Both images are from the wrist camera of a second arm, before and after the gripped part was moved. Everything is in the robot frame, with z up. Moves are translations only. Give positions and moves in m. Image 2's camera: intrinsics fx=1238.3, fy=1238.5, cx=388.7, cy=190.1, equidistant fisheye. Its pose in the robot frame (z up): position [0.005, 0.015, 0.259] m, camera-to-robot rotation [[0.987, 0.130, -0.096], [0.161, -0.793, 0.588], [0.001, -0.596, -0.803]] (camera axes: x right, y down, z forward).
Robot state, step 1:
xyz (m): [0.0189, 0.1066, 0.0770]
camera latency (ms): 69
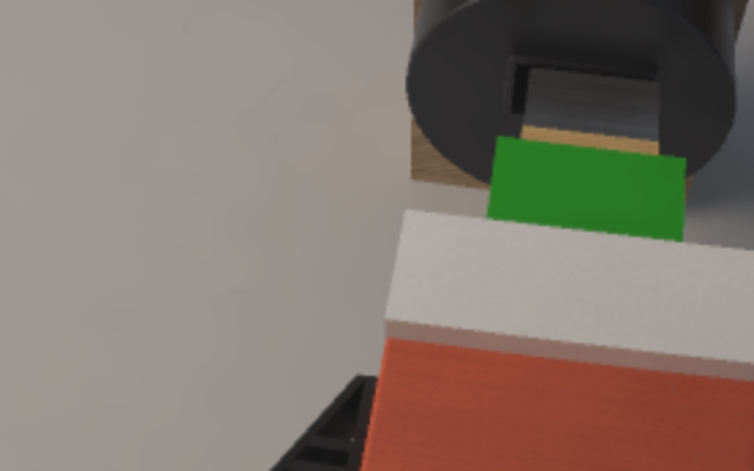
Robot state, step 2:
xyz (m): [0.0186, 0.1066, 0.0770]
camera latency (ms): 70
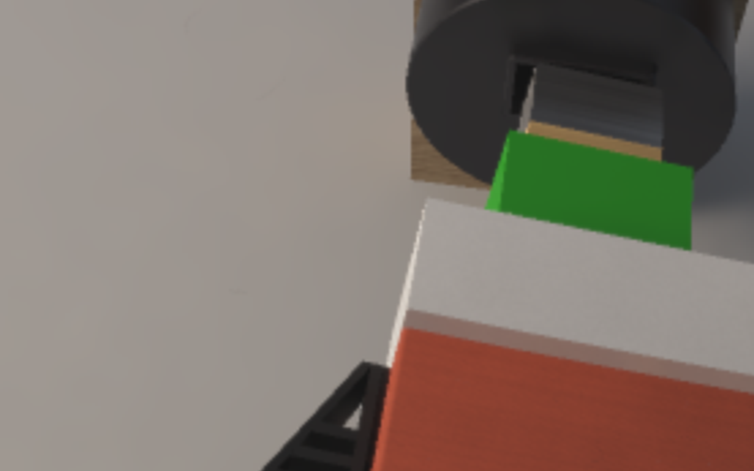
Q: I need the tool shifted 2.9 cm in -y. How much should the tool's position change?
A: [0.0000, -0.0290, 0.0000]
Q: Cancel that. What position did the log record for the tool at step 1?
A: [0.0189, 0.1066, 0.0770]
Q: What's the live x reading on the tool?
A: 0.0186 m
